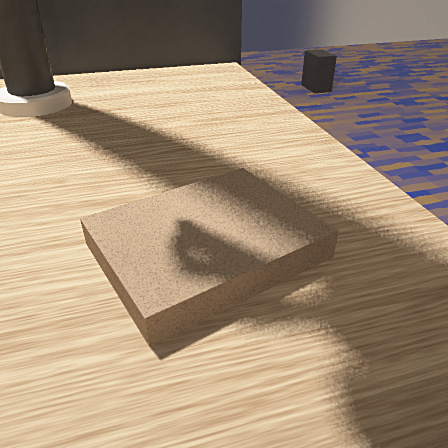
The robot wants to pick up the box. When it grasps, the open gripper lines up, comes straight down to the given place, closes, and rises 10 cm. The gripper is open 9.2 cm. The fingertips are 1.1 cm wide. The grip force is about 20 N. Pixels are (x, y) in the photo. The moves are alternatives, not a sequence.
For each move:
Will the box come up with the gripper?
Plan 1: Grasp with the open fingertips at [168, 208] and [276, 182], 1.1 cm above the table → No.
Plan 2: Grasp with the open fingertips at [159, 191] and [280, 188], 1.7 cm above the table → No.
